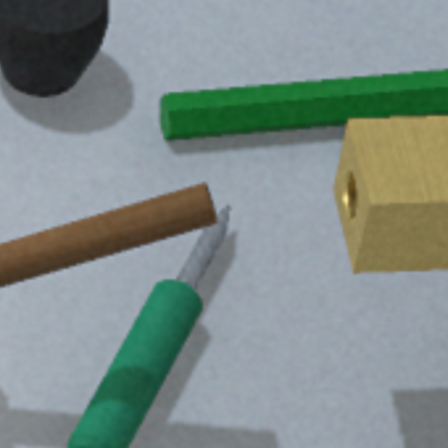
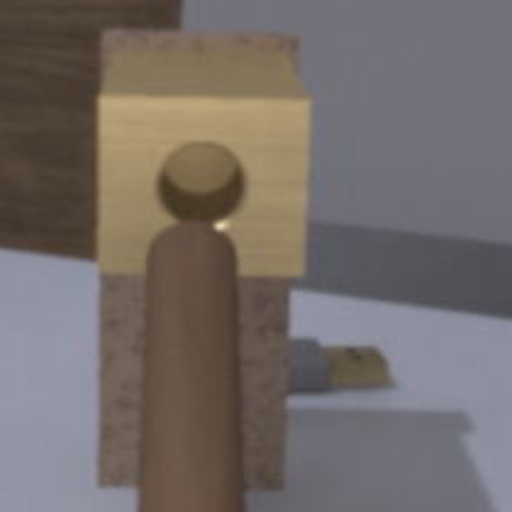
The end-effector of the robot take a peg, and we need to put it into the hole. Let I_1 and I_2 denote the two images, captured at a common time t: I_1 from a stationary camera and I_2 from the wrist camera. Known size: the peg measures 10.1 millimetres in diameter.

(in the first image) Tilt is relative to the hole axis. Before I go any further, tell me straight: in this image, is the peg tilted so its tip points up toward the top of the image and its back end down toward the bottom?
Yes
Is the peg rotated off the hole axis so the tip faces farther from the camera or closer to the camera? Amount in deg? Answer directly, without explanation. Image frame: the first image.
16 degrees closer
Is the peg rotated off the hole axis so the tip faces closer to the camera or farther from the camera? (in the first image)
Closer
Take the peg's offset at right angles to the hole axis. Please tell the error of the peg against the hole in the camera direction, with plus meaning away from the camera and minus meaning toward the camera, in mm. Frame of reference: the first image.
+3 mm
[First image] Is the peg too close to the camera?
No.
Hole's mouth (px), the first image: (350, 196)
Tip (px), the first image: (211, 202)
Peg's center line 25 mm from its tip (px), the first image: (107, 233)
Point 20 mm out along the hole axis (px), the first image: (264, 199)
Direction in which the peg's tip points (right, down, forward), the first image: [0.93, -0.27, -0.26]
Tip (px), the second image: (191, 258)
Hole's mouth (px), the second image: (201, 187)
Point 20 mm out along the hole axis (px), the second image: (203, 219)
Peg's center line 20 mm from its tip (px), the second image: (191, 369)
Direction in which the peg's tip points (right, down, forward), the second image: [0.02, -0.58, 0.81]
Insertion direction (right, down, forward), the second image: [0.02, -0.24, 0.97]
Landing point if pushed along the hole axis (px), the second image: (190, 203)
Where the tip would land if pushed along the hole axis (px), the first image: (347, 198)
